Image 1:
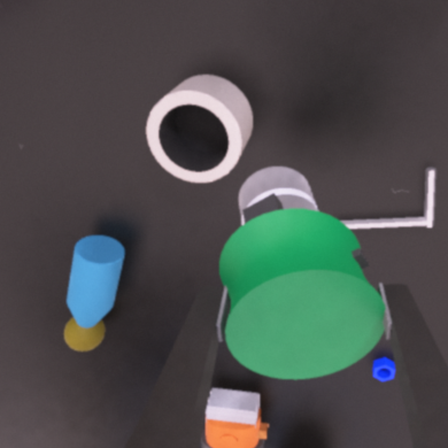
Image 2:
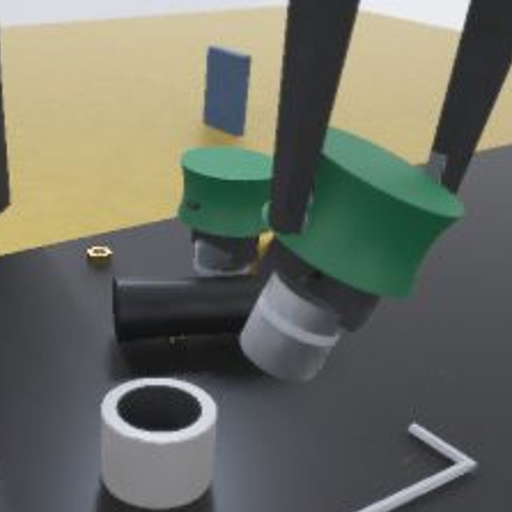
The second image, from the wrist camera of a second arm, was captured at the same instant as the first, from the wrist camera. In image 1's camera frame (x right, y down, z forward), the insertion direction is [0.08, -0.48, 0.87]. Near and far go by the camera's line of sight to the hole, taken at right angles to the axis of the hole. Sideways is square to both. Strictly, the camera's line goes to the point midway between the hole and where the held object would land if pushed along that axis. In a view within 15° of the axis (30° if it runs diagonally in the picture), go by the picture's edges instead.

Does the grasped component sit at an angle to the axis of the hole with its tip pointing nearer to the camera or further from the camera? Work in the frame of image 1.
Nearer
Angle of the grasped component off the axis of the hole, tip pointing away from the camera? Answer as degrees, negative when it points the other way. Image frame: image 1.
-2
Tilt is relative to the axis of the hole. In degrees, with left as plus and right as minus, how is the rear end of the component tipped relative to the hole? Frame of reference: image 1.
-19°
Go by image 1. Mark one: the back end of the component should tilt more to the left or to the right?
left
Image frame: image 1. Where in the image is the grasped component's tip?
[274, 195]
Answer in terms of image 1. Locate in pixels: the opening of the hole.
[193, 139]
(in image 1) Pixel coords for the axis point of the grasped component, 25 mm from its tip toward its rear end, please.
[288, 249]
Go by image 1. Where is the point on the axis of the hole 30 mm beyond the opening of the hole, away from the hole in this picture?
[164, 176]
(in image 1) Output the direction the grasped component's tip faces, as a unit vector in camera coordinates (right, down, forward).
[-0.19, -0.63, 0.75]
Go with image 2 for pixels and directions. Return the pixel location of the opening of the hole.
[159, 407]
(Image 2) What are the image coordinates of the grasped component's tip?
[277, 356]
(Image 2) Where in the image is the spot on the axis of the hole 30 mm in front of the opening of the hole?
[163, 307]
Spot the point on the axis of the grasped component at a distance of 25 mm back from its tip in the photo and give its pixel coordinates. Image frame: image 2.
[322, 274]
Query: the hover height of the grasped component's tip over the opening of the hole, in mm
15
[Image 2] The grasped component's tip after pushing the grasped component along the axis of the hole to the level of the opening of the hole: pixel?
[269, 404]
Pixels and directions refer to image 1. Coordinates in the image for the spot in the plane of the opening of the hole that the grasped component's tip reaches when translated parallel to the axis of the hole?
[279, 175]
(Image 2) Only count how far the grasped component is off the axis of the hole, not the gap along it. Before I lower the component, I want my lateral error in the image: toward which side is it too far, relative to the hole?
The right.
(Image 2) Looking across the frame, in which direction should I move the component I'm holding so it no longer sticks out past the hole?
To the left.
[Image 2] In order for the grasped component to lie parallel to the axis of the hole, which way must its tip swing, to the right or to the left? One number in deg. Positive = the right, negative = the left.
19
